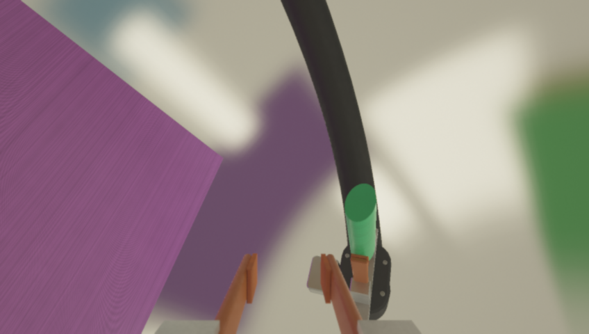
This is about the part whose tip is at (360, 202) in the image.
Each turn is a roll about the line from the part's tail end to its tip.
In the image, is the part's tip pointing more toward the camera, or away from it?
Toward
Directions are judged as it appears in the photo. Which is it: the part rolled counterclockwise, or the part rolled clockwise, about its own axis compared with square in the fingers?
Clockwise
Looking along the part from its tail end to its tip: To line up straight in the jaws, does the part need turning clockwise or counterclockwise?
Clockwise
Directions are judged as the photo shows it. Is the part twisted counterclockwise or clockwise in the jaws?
Clockwise
